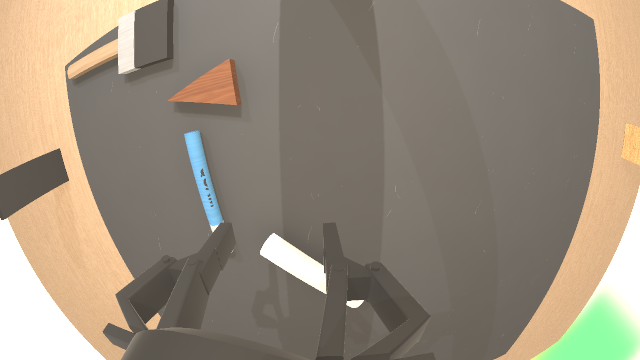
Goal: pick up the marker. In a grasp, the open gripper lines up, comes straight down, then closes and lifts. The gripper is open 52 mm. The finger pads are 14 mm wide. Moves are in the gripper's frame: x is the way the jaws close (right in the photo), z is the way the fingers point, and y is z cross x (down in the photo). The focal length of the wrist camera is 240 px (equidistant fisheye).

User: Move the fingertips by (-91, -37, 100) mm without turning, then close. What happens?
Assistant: It's held firmly, and lifts cleanly.

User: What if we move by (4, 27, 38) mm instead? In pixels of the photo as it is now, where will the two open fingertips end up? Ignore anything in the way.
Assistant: (259, 235) and (327, 234)

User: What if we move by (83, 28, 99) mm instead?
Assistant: (353, 200) and (403, 199)

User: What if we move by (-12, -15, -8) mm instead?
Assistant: (204, 216) and (298, 217)

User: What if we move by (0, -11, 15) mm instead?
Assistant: (238, 204) and (322, 204)
